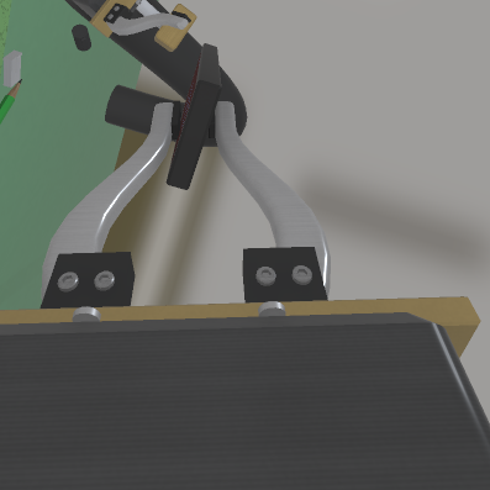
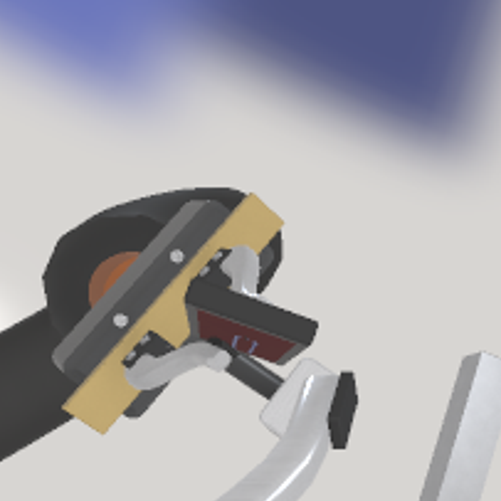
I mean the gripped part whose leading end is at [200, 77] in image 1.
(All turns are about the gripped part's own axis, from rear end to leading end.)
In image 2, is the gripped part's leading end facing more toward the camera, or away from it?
Toward
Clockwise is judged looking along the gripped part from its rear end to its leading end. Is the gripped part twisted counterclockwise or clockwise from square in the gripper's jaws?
Clockwise
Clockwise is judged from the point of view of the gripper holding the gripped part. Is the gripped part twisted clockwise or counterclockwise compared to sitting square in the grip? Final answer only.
Clockwise
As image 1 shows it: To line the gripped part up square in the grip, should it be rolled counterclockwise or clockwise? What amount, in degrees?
19° counterclockwise
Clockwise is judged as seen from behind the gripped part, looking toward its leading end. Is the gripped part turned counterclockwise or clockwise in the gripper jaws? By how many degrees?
19° clockwise
